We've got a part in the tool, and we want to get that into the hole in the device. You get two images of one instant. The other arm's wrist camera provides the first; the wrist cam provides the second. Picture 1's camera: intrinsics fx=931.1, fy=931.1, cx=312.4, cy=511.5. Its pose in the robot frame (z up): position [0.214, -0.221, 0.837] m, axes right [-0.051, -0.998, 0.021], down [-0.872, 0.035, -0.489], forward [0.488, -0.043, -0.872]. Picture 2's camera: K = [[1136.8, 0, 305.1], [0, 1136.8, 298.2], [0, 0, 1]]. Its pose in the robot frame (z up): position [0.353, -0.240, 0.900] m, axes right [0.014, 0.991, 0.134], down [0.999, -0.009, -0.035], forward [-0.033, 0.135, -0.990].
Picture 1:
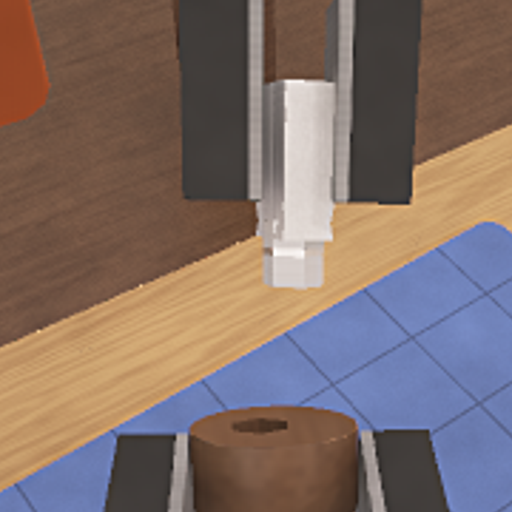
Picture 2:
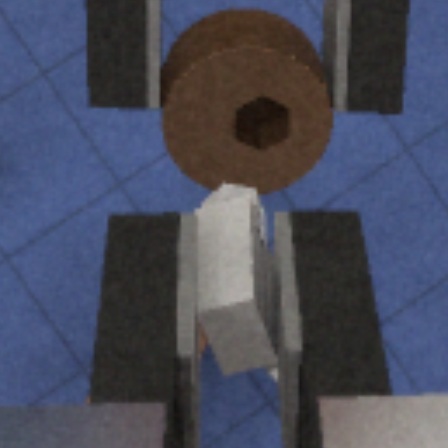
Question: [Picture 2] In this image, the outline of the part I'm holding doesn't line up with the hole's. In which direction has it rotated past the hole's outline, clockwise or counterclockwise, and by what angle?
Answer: Counterclockwise, 17°.
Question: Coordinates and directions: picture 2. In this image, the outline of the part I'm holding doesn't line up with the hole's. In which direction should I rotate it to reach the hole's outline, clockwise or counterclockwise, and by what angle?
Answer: Clockwise, 17°.
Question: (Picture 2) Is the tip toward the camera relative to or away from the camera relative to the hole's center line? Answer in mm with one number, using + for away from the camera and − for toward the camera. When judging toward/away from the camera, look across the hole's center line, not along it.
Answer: 0.0
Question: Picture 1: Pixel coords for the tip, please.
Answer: (292,285)
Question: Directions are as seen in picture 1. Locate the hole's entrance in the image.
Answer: (260,425)
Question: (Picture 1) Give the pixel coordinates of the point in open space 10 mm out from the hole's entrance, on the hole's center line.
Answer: (258,373)
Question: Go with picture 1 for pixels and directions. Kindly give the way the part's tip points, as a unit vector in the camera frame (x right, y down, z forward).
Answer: [-0.02, 0.94, 0.33]
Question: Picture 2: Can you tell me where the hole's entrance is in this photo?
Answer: (262,123)
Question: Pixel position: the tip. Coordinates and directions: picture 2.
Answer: (233,207)
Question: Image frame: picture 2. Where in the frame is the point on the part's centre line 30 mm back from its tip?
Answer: (237,324)
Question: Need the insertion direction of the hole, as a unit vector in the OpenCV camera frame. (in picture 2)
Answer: [-0.11, -0.63, 0.77]
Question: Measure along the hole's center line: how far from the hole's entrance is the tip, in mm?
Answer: 25.6 mm
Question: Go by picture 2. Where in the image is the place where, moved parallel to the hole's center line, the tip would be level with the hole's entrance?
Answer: (225,128)
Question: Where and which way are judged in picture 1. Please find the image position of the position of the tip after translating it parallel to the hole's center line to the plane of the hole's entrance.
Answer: (296,423)
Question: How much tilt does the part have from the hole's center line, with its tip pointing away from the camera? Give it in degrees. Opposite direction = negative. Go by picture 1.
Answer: 0
